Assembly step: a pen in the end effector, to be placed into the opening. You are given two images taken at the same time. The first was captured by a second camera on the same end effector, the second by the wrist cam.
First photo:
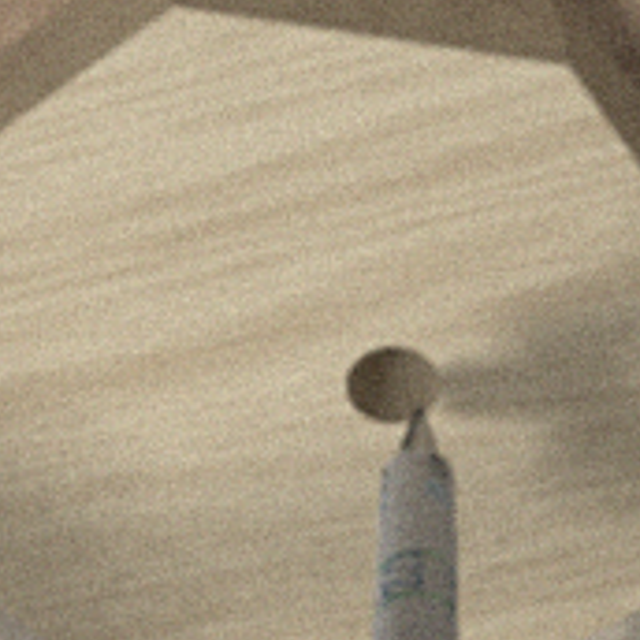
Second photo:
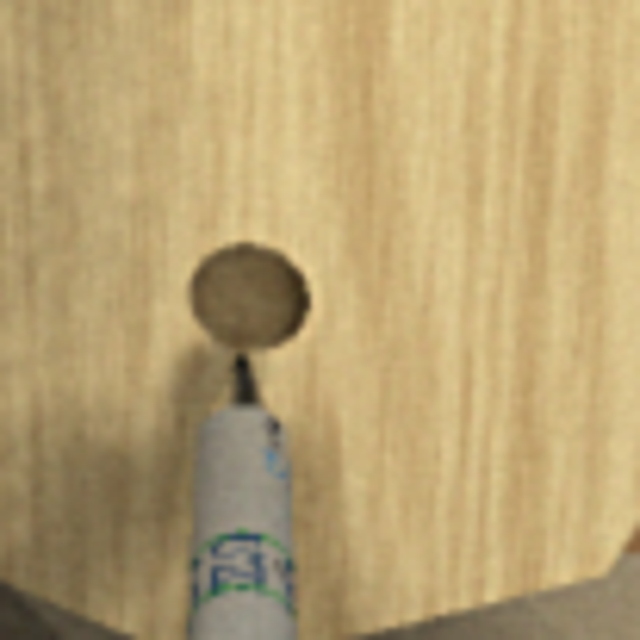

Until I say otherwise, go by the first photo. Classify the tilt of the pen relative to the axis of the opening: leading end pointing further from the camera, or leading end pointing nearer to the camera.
further

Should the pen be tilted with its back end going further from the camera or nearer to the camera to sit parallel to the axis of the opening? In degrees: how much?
7° further

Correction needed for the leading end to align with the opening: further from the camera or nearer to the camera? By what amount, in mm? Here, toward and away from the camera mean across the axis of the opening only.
0.9 mm further

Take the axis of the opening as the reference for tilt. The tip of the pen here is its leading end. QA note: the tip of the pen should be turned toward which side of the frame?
Left

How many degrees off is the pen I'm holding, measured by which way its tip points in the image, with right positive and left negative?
2°

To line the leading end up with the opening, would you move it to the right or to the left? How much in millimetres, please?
3.4 mm left
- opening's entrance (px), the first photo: (393, 385)
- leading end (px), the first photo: (419, 409)
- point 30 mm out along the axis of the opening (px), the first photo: (396, 530)
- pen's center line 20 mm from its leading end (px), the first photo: (417, 490)
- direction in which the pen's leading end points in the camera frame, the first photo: [0.00, -0.46, 0.89]
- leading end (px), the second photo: (242, 358)
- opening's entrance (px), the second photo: (249, 298)
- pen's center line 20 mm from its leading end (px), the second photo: (242, 459)
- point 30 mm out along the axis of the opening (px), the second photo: (209, 445)
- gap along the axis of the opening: 6.7 mm
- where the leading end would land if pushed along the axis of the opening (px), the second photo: (250, 327)
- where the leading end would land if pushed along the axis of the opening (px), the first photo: (418, 379)
